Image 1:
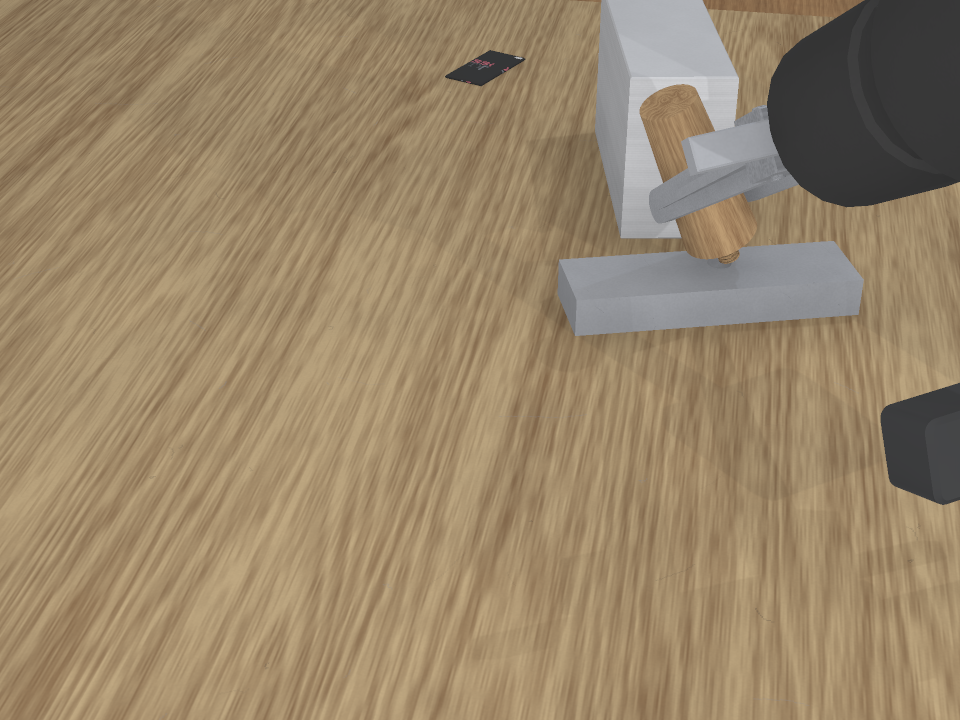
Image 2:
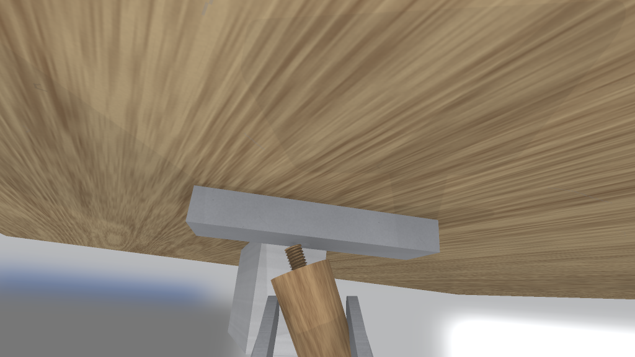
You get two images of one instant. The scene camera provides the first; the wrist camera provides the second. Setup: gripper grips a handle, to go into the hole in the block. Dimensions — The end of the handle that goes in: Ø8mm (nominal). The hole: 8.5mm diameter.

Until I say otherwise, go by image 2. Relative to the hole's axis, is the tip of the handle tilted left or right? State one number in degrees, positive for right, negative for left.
-24
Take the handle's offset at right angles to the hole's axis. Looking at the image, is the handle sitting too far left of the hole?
Yes
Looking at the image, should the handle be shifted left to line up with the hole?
No
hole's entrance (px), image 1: [719, 262]
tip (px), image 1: [729, 257]
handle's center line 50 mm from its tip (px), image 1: [684, 143]
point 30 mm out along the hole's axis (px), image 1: [726, 185]
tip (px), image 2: [292, 247]
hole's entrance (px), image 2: [301, 244]
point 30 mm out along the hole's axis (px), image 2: [294, 317]
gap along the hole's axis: 2 mm
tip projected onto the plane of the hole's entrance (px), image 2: [293, 243]
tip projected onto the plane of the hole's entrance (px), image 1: [729, 261]
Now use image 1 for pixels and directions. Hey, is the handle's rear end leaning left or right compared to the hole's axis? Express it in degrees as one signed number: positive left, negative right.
+22
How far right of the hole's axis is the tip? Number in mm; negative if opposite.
+3
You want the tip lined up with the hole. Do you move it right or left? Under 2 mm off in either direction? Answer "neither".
left
